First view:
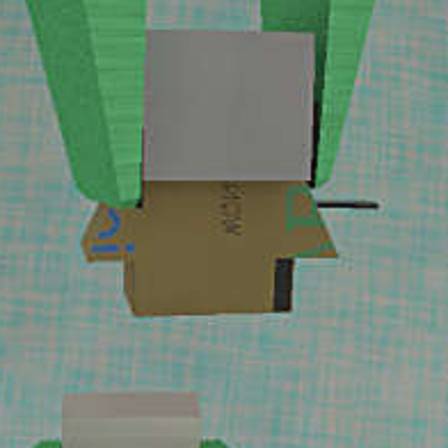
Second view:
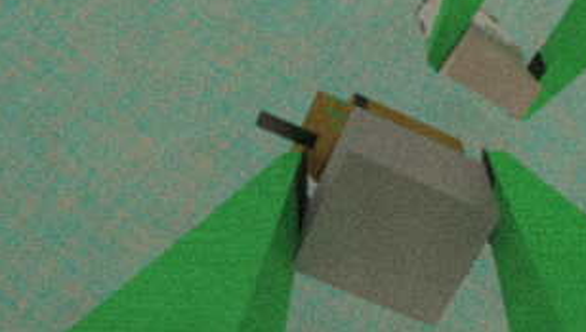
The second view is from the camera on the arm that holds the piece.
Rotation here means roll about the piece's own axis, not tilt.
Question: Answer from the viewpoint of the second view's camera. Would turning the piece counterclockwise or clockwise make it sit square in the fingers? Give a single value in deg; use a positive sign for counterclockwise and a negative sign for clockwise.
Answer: 26

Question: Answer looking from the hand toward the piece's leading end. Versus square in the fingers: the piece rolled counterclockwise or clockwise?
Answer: Clockwise

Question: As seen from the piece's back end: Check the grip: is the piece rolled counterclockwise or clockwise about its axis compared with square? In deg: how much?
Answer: Clockwise, 26°

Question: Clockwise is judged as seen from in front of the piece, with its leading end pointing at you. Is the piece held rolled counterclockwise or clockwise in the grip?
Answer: Counterclockwise
